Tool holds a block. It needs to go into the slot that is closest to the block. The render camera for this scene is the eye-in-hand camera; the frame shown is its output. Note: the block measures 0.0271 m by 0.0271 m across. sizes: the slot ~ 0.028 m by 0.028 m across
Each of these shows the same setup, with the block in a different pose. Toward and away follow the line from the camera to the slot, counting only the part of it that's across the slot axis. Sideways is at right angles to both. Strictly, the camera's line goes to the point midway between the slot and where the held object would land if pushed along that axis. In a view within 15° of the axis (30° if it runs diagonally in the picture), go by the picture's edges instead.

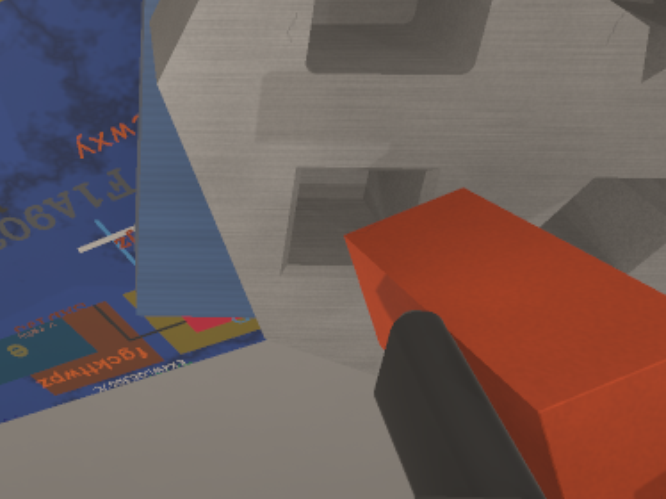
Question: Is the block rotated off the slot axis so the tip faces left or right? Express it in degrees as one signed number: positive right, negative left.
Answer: -14

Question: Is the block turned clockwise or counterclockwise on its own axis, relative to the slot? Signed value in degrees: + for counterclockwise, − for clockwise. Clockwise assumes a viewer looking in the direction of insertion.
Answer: 20

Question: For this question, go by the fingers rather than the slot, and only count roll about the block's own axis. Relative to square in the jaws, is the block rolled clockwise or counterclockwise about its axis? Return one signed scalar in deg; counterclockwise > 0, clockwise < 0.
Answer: 21

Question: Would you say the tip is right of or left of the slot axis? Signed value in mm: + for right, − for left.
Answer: 7.5

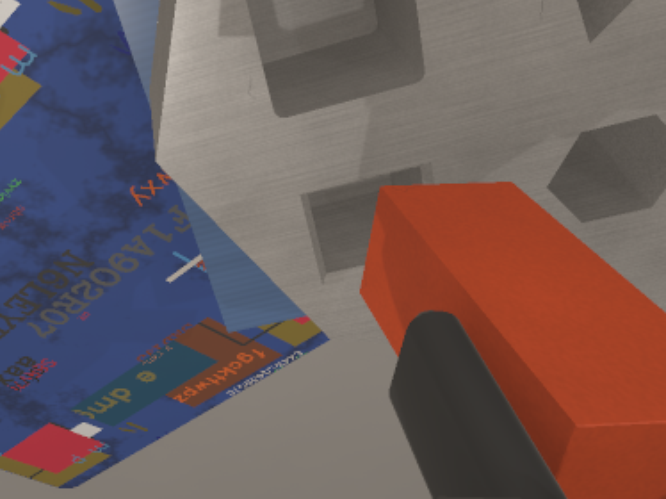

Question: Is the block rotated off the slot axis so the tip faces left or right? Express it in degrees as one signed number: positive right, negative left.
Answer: -5

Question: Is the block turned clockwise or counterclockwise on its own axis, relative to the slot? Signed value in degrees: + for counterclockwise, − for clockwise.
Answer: -18

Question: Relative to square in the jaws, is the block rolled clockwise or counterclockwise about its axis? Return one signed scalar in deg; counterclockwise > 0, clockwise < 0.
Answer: 0

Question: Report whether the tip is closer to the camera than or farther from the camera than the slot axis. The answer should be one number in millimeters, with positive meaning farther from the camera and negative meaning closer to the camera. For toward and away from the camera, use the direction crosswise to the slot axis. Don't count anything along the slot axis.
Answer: -15.2

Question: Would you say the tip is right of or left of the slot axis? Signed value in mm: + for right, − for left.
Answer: 10.0

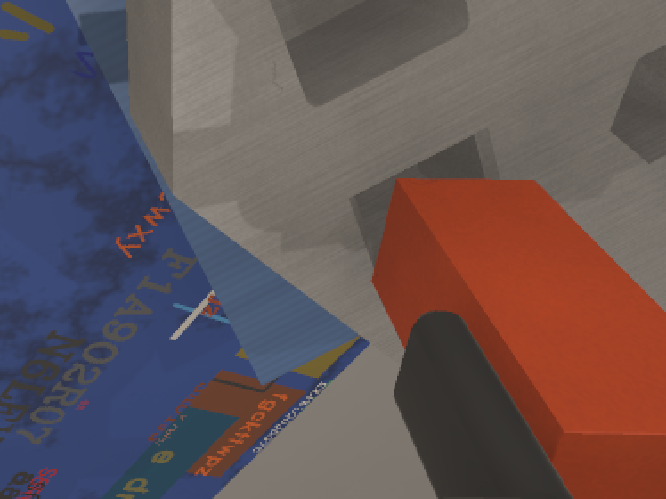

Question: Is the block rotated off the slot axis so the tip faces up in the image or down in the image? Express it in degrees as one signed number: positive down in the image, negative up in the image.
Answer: -12

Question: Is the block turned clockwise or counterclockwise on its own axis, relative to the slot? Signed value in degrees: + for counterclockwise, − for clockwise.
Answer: -24

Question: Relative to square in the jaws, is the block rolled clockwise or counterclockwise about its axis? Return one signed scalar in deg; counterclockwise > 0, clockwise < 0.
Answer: 0

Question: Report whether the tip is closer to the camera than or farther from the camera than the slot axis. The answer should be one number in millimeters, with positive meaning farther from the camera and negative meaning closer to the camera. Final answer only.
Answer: 0.3

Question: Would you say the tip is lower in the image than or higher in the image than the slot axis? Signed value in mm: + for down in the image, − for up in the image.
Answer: 0.2

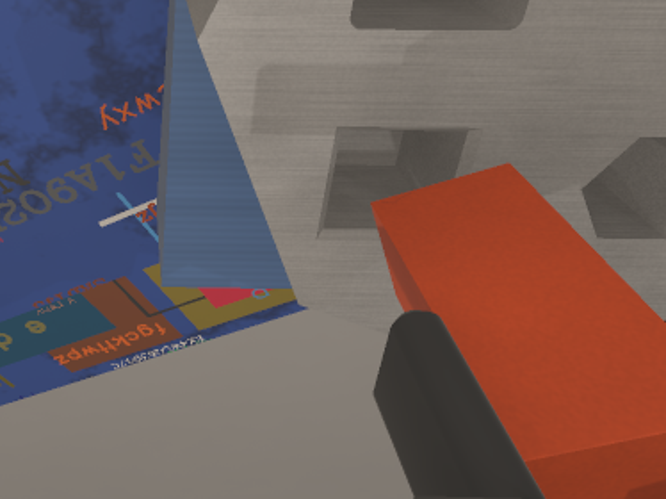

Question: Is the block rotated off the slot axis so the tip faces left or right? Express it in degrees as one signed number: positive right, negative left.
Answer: 0

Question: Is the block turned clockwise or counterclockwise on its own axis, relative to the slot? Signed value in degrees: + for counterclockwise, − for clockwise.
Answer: 22

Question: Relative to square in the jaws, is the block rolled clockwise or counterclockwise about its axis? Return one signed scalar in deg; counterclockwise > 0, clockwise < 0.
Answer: 22

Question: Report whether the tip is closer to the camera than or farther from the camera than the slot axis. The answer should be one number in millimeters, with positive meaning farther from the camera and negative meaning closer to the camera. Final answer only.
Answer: 3.0

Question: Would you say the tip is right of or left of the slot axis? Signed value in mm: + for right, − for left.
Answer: 3.9

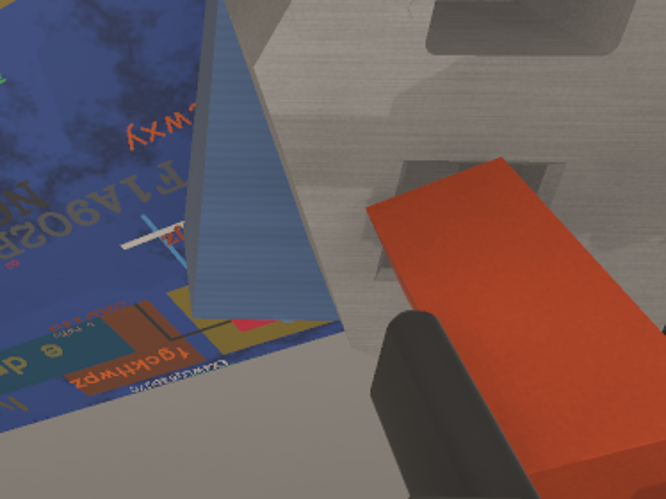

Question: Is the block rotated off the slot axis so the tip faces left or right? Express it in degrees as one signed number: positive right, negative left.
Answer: 1

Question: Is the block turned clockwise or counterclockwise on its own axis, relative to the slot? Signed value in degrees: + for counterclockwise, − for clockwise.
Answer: 29

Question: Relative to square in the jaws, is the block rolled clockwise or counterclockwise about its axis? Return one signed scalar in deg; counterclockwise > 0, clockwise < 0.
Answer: 29

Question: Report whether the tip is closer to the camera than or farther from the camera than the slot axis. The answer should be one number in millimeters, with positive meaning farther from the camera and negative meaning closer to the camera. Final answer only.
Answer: -2.9

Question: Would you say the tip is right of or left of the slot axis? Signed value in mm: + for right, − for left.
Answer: -3.0

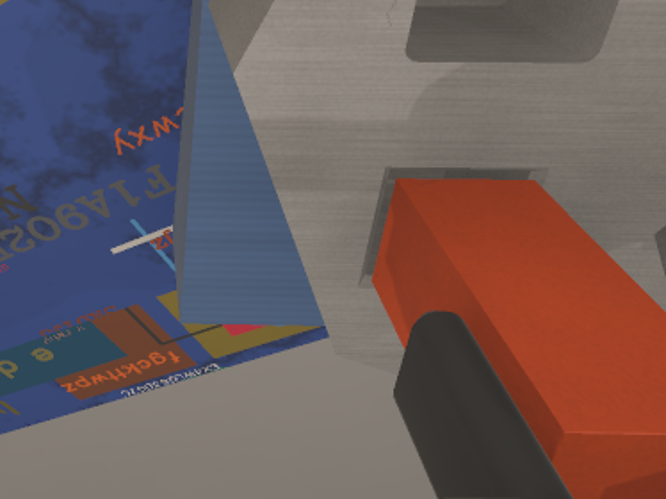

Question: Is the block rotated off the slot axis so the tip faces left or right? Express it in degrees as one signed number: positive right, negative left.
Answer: 0

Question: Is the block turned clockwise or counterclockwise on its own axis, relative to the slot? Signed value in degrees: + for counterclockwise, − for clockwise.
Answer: 0

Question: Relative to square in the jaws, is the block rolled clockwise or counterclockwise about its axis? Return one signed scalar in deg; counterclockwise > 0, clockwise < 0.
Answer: 0

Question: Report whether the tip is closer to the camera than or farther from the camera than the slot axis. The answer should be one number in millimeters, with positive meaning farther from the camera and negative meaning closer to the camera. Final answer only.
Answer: 0.0

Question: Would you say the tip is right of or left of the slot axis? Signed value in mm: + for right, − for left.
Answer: 0.0

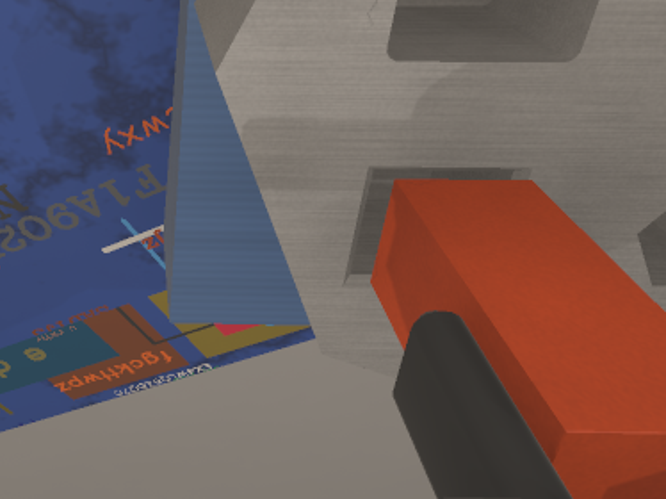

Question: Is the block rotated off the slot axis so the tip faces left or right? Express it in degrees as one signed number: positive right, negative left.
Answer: -1

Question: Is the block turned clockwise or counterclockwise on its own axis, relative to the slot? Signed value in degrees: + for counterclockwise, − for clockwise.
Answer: 0

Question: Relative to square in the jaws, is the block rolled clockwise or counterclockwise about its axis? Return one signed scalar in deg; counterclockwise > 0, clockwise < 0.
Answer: 0

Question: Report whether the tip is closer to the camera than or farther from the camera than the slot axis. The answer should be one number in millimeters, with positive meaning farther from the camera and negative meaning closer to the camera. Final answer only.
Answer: 1.9

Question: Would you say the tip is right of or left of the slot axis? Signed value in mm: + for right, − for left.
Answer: 2.2

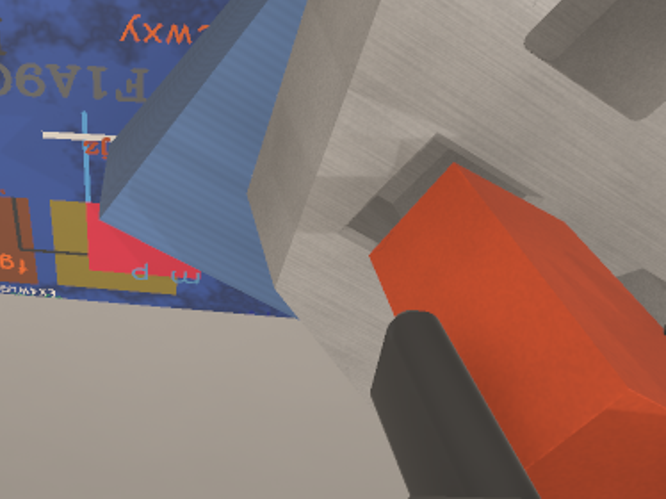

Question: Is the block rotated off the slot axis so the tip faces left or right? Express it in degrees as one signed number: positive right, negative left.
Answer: 2

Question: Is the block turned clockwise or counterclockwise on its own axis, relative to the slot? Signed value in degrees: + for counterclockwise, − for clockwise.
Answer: 4

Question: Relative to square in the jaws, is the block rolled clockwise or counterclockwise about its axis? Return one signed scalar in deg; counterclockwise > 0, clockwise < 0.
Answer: -28

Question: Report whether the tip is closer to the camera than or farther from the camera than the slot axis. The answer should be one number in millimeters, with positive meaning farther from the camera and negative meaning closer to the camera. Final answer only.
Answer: -1.8

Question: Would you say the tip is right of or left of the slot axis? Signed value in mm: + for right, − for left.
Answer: 1.4
